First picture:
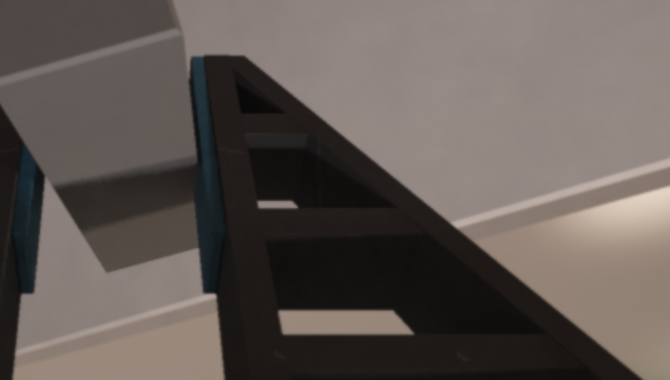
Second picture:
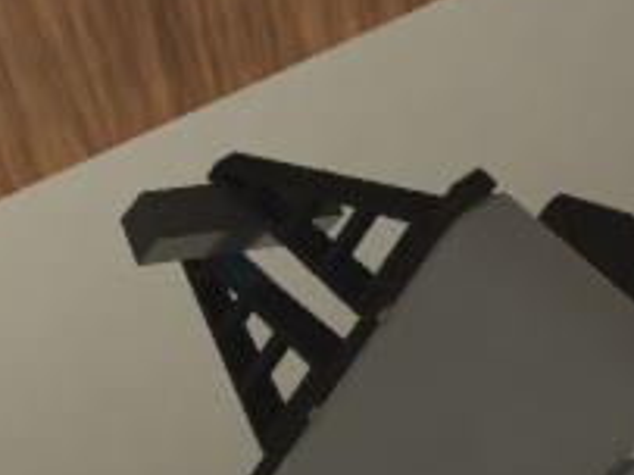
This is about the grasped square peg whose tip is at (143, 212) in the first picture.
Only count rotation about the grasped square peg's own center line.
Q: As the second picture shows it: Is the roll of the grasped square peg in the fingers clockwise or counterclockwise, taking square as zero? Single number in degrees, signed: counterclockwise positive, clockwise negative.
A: -14

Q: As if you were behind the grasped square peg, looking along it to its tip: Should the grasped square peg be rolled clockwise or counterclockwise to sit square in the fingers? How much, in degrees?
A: clockwise, 14°

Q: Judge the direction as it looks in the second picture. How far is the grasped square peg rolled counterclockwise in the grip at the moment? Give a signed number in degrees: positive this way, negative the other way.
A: -14

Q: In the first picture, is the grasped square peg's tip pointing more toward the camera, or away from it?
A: away
